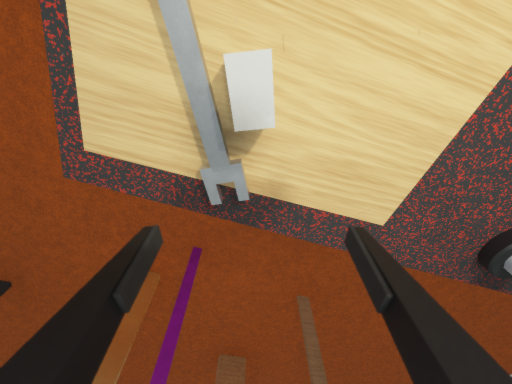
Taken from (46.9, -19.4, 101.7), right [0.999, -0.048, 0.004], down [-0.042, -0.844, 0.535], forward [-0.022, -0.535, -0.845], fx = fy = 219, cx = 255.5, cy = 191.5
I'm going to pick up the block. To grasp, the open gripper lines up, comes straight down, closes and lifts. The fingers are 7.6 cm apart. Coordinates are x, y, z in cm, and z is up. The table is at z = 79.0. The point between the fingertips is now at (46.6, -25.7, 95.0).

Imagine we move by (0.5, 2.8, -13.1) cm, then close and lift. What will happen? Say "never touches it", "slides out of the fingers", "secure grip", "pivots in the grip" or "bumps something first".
secure grip

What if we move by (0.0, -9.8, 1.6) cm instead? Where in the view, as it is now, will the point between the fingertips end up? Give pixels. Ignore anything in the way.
(262, 375)

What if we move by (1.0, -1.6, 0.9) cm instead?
(279, 275)

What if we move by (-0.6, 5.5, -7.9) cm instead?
(240, 69)

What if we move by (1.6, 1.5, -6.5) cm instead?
(278, 142)

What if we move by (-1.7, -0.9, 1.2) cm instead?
(210, 273)

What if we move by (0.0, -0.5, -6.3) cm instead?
(254, 172)

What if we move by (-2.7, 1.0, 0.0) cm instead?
(182, 216)
